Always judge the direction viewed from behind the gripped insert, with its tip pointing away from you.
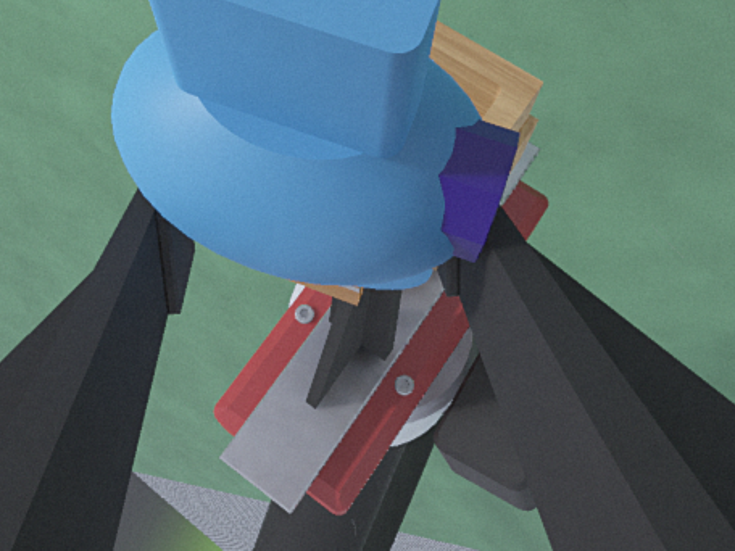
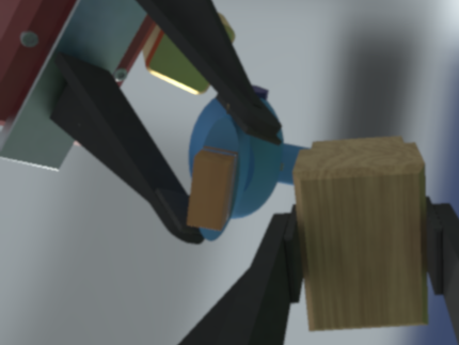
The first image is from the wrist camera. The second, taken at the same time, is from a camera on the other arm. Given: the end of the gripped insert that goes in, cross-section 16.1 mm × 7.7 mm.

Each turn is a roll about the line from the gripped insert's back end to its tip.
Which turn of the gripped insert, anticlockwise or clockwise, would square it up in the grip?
anticlockwise
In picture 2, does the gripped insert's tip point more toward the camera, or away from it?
toward
